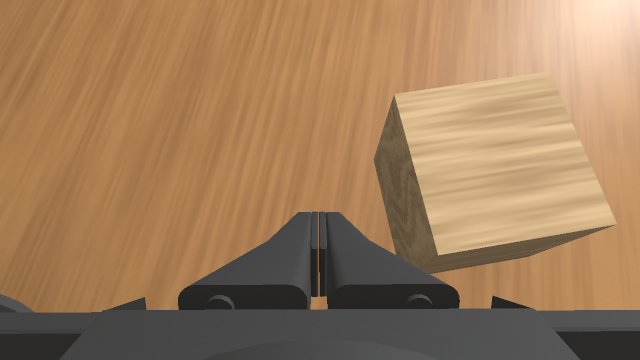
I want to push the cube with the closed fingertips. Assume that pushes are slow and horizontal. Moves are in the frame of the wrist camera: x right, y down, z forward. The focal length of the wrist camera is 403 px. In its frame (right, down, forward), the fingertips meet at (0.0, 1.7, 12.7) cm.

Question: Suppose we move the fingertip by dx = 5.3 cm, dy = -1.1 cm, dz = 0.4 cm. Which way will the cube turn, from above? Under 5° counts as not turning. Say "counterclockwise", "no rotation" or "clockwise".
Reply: counterclockwise
